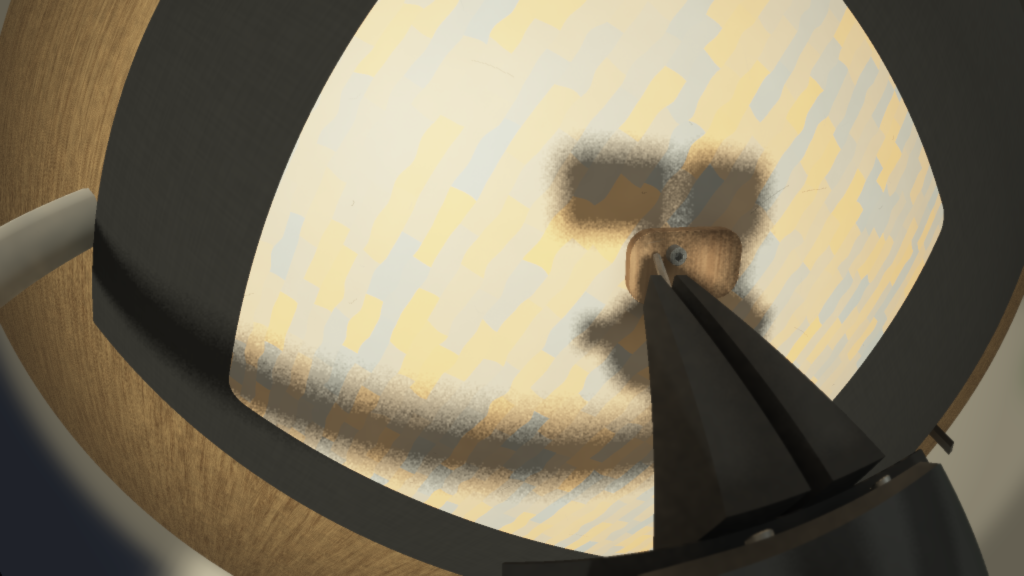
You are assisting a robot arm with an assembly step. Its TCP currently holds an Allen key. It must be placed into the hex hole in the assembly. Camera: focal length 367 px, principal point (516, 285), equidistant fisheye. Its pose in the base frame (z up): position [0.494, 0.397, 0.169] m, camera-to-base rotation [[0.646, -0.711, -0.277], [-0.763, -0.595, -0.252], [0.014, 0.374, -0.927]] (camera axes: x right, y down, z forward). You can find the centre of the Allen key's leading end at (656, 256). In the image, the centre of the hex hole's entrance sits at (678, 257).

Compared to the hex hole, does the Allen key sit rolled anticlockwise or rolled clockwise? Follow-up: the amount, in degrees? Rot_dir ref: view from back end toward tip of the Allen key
Hard to tell from this view: somewhere between 26 degrees clockwise and 7 degrees anticlockwise. A closer look or another angle would help.

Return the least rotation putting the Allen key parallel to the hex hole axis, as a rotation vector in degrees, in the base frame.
[8, 12, 0]

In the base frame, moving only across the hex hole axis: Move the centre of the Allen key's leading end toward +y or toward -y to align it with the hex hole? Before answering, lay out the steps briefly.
Move to the right ≈ 12.2 mm, along [0.65, -0.76, 0.00]
Move toward the bottom of the picture ≈ 0.2 mm, along [-0.76, -0.65, 0.00]
y: 12.2 × -0.76 + 0.2 × -0.65 = -9.4 mm
Final answer: -y

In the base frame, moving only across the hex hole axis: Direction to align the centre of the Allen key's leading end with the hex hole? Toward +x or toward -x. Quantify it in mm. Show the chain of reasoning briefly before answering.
Move to the right ≈ 12.2 mm, along [0.65, -0.76, 0.00]
Move toward the bottom of the picture ≈ 0.2 mm, along [-0.76, -0.65, 0.00]
x: 12.2 × 0.65 + 0.2 × -0.76 = 7.8 mm
Final answer: 7.8 mm +x

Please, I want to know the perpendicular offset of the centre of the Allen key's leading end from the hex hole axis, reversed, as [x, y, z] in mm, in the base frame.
[7.7, -9.5, 0.0]

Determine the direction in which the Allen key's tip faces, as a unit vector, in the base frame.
[0.21, -0.15, -0.97]

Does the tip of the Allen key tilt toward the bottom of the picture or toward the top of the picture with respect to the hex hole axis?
up

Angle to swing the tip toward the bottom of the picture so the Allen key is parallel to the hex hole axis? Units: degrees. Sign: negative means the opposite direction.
4

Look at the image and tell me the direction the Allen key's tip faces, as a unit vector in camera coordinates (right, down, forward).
[0.23, -0.42, 0.88]

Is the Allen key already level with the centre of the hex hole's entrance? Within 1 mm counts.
yes

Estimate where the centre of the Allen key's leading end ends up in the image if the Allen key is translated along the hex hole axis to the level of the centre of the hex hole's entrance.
(656, 256)

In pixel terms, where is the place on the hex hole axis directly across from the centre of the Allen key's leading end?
(679, 257)

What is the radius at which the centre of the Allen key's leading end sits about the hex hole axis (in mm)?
12.2

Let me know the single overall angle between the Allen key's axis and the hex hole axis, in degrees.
15
